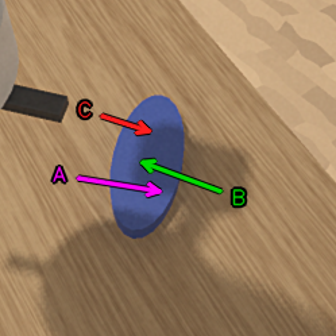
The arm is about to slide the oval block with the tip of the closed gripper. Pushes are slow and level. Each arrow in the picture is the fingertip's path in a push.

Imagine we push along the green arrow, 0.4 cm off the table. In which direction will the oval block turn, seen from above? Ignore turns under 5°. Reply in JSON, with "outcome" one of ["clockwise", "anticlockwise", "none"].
{"outcome": "none"}
